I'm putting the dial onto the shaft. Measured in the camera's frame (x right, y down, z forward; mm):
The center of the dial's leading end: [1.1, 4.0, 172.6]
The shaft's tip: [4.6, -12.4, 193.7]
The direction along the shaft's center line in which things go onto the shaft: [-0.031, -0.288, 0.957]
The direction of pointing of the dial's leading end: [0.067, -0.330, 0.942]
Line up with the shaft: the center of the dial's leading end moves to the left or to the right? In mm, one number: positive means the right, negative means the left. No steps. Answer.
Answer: 4
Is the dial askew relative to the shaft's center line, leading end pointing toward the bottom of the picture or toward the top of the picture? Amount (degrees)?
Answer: 3 deg up
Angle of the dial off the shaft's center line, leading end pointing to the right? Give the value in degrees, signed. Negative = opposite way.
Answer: 6
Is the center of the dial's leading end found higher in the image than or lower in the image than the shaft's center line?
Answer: Lower
